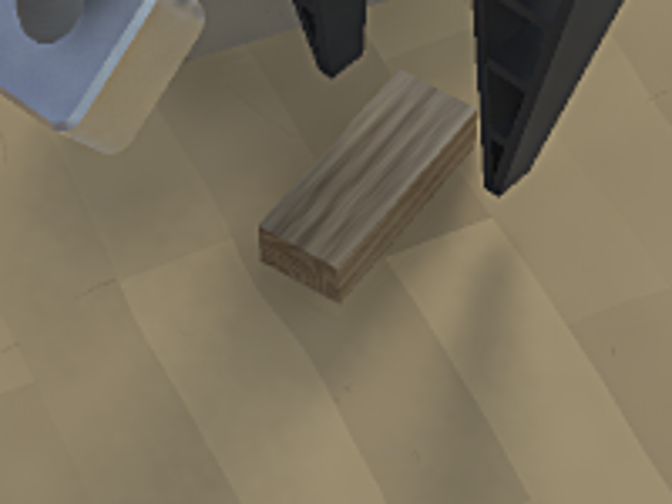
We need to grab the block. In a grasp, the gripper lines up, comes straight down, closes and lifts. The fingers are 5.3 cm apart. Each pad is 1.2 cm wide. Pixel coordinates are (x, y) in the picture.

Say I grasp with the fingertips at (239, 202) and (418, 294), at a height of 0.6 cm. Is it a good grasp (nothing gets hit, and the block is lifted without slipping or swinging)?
Yes
